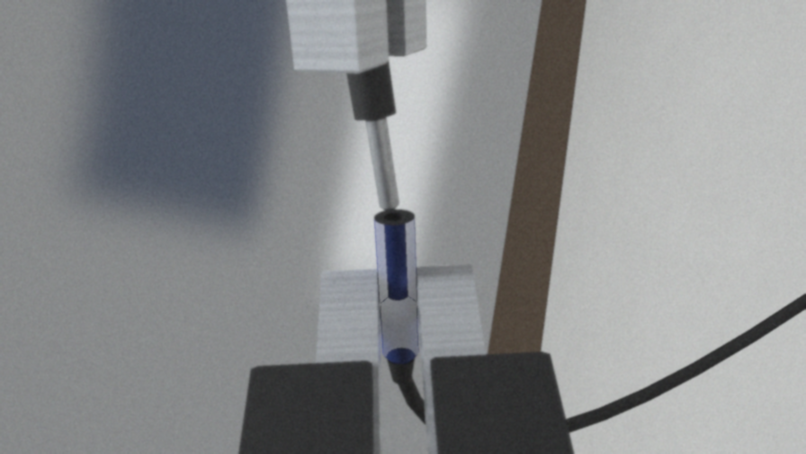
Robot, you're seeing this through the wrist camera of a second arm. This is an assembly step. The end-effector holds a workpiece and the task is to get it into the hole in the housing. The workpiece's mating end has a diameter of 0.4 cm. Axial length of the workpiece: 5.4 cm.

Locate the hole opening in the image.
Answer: (394, 216)

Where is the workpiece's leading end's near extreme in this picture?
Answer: (389, 210)

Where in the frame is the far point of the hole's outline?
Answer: (394, 212)

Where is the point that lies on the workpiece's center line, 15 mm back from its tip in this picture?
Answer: (377, 131)

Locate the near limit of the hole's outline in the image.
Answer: (394, 221)

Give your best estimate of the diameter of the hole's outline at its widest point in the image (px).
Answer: 22 px

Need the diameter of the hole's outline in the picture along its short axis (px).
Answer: 9 px

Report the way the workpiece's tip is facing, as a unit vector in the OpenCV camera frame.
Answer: [0.14, 0.91, 0.38]

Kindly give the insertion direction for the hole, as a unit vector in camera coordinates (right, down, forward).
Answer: [0.04, 0.91, 0.41]

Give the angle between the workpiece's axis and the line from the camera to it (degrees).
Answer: 70 deg

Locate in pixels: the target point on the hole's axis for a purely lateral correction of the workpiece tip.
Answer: (393, 205)

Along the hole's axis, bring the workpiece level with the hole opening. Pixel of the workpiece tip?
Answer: (390, 219)

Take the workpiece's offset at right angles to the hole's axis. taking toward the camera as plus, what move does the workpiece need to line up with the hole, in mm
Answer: -1.1 mm

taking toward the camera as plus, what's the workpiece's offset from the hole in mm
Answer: +1.1 mm

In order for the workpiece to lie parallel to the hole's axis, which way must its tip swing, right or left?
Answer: Left

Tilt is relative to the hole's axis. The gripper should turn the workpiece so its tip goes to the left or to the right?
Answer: So the tip goes to the left.

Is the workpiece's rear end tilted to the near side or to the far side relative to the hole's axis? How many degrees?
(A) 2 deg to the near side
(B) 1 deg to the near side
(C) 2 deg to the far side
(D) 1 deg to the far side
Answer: C
